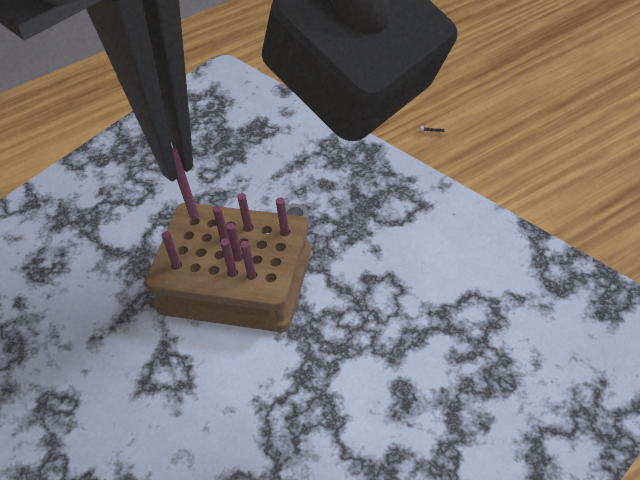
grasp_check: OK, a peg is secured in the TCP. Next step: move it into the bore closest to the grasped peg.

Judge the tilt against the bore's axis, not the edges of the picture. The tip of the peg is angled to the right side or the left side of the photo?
It is angled to the right side.

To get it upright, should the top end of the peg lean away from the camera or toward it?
away

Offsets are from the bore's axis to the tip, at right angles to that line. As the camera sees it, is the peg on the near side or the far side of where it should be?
the far side

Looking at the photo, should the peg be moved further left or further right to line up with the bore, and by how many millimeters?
Further right, 1.8 mm

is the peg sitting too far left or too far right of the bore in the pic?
too far left

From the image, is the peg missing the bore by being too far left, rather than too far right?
Yes
